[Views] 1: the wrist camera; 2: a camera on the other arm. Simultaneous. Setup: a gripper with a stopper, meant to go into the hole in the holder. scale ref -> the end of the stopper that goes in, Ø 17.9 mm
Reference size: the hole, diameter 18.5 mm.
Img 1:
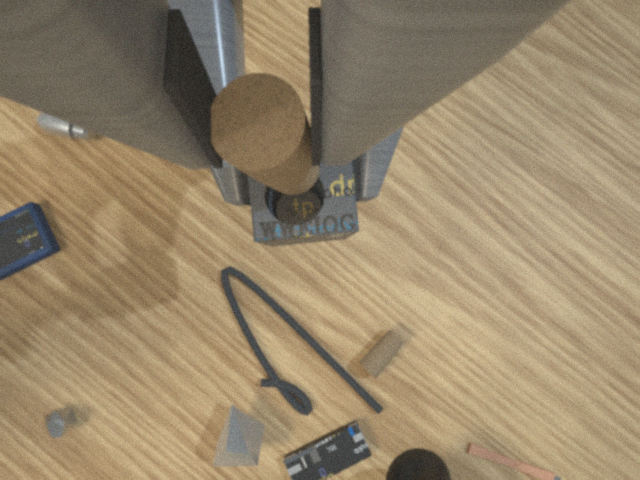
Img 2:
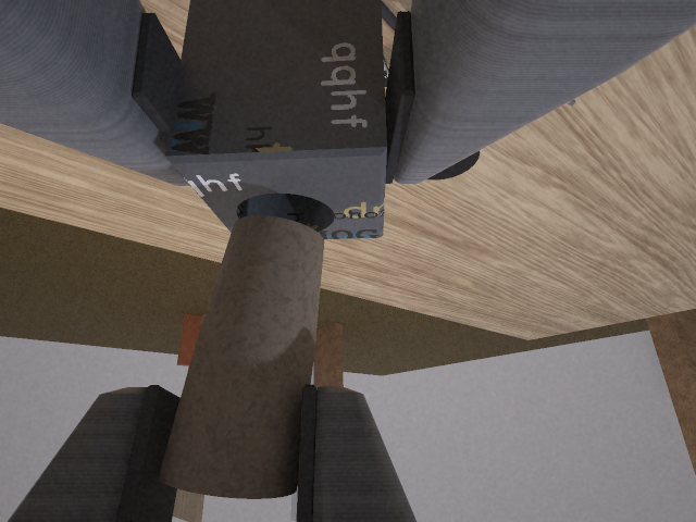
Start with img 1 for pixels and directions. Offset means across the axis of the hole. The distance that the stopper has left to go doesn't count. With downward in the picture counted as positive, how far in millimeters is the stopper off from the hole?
-6.6 mm
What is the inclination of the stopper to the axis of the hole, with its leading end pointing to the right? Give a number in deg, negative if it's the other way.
8
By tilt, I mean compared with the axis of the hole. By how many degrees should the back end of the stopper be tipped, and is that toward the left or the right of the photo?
8°, toward the right.
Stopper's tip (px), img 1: (293, 168)
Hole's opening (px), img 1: (294, 194)
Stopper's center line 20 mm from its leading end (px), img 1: (277, 148)
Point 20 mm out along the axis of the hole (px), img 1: (290, 181)
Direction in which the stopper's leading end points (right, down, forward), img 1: [0.12, 0.05, 0.99]
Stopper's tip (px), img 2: (279, 235)
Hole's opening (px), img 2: (286, 216)
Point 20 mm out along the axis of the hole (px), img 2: (281, 320)
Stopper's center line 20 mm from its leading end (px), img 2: (255, 354)
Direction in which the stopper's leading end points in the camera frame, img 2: [0.13, -0.94, 0.33]
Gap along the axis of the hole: 0.0067 m
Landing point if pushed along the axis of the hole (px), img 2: (281, 200)
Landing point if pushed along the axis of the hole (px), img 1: (294, 173)
